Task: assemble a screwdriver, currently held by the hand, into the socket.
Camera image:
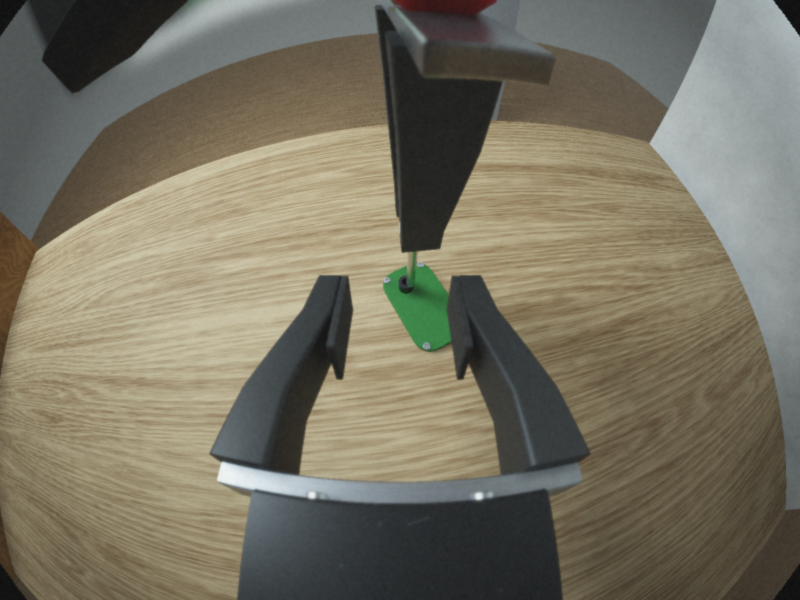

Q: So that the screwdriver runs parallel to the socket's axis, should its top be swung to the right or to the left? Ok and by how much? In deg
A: left, 1 deg
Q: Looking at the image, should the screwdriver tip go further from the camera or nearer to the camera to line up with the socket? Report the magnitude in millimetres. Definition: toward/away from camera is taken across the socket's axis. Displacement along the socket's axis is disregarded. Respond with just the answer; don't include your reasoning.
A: further, 1.7 mm
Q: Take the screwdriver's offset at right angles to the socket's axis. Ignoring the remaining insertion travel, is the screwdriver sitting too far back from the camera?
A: No.
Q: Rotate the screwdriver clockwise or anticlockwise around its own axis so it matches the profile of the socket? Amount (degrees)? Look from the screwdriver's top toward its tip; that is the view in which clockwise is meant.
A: Hard to tell from this view: probably between 4 deg clockwise and 28 deg anticlockwise. A closer look or another angle would help.
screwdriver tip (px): (410, 283)
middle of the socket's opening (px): (406, 281)
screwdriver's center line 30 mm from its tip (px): (412, 260)
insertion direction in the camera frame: [0.01, 0.44, 0.90]
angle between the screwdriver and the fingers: 2 deg
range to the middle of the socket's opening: 21.0 cm
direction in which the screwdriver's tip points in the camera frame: [-0.01, 0.44, 0.90]
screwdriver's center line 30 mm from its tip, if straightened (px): (411, 259)
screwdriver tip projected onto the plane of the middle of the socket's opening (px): (410, 283)
